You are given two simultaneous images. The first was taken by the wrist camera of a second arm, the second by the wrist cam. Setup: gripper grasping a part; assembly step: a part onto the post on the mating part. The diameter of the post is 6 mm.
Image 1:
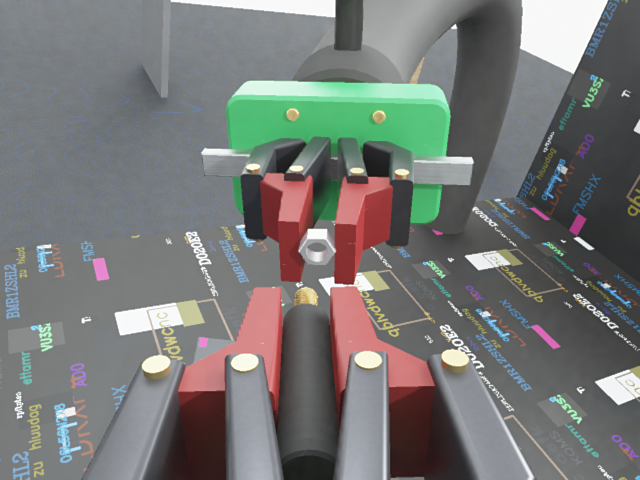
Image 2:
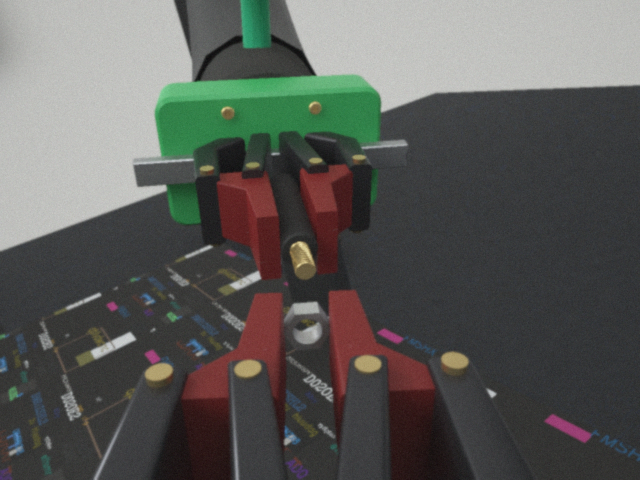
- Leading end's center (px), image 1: x=317, y=252
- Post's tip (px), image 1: x=305, y=296
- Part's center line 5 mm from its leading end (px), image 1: x=317, y=243
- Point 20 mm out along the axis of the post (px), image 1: x=305, y=261
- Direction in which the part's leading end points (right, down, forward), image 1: [-0.03, 0.52, -0.85]
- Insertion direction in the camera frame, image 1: [0.03, 0.42, -0.91]
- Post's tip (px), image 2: x=305, y=271
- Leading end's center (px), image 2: x=305, y=319
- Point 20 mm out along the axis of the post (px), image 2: x=318, y=315
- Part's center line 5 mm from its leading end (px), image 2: x=307, y=331
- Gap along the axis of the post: 22.9 mm
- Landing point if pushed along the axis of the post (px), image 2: x=293, y=267
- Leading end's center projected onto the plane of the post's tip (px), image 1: x=319, y=291
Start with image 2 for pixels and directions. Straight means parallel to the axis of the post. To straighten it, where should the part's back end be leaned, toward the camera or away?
It should be leaned away from the camera.
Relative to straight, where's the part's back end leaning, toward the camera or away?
It's leaning toward the camera.
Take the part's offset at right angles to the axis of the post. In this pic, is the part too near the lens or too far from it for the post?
Too near
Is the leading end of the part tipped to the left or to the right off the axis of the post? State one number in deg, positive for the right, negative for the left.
2
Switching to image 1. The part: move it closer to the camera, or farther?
Farther
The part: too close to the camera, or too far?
Too close
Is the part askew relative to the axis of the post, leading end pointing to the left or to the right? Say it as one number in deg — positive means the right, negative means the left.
-4
